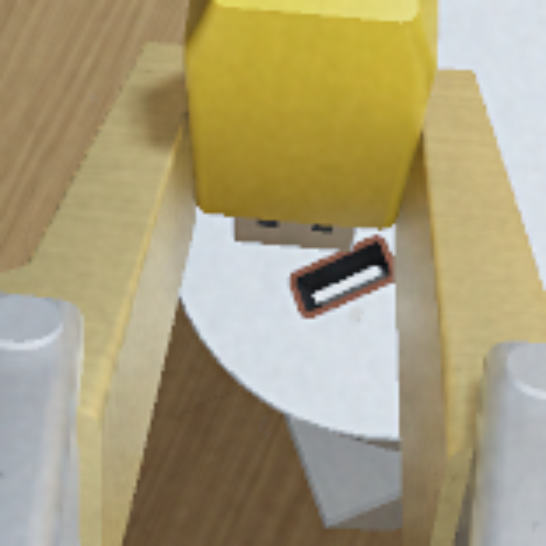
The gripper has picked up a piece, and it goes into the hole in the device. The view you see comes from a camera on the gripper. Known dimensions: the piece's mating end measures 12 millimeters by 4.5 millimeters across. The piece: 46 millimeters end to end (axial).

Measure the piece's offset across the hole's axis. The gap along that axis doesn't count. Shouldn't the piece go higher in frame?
Yes

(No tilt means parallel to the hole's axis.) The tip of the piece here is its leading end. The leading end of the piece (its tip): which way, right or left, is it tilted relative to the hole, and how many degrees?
Left, 19.1°

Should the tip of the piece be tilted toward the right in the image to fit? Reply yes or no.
yes

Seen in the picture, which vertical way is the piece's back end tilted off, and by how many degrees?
Up, 8.9°

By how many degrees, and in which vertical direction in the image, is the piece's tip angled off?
8.9° down

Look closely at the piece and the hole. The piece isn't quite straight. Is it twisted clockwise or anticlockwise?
clockwise

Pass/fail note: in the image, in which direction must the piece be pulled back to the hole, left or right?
Left

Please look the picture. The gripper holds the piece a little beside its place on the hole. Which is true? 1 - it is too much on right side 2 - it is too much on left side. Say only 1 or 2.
1

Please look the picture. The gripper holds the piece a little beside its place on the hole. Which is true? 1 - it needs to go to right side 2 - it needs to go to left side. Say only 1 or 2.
2
